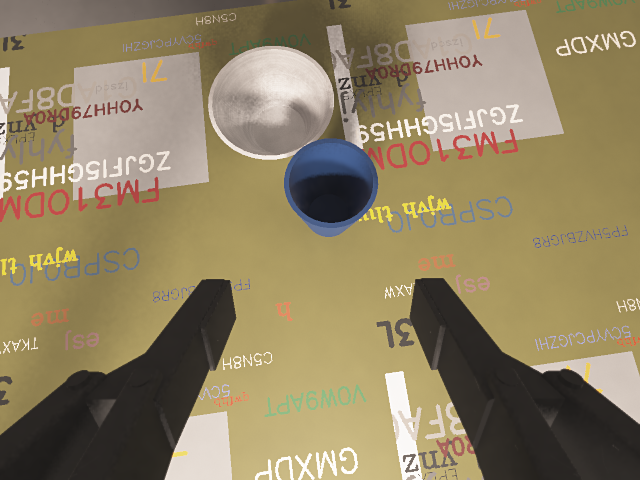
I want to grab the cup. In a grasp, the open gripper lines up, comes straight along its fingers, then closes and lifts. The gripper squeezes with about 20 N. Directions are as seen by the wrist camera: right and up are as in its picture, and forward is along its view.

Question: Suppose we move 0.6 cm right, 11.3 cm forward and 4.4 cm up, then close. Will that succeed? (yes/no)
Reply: yes

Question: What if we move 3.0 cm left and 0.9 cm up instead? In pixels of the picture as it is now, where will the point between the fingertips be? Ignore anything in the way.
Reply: [248, 277]

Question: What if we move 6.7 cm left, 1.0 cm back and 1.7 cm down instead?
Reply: [140, 350]

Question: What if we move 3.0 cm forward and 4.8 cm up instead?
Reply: [322, 192]

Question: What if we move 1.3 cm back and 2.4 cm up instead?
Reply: [322, 237]

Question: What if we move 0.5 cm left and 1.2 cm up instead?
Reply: [309, 269]

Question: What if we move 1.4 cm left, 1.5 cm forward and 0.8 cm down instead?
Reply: [292, 309]

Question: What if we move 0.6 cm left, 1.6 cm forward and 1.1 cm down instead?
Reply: [309, 314]

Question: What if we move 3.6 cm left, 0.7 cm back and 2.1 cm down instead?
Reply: [226, 357]
